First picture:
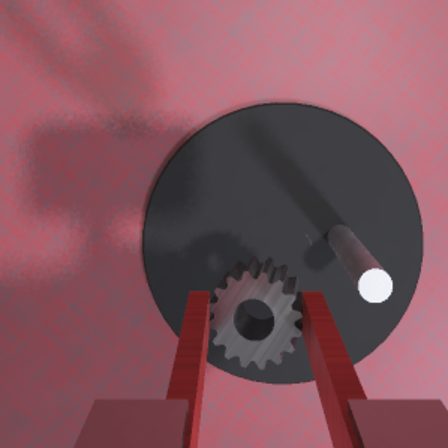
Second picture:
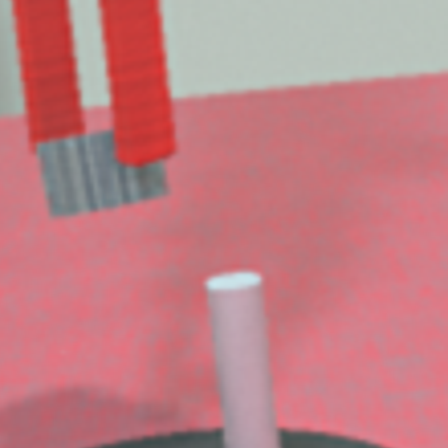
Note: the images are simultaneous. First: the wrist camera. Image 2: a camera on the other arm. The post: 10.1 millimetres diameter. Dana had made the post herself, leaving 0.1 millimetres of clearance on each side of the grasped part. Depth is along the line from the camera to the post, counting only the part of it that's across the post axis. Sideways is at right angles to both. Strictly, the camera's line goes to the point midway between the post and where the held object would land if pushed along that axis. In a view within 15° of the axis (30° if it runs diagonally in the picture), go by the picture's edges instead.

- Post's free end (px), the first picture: (375, 285)
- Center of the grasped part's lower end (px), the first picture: (261, 300)
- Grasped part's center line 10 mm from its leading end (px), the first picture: (256, 313)
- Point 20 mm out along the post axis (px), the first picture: (395, 312)
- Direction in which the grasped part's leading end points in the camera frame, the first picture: [0.17, 0.04, 0.98]
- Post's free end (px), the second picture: (233, 281)
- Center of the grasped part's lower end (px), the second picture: (110, 206)
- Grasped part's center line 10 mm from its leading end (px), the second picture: (100, 156)
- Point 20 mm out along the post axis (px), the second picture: (222, 173)
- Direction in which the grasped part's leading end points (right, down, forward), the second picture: [0.18, 0.98, 0.12]
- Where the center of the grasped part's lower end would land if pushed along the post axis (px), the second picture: (116, 259)
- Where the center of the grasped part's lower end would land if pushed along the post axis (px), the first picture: (259, 286)
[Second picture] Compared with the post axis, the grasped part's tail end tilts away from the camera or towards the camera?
Away
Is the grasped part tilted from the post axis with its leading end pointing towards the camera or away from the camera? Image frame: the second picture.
Towards
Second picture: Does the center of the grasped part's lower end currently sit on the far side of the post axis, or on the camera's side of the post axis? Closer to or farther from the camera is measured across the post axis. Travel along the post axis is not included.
Far side
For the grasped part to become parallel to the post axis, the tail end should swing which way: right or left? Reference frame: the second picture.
Right
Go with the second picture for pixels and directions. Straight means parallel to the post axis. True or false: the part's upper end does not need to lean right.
false
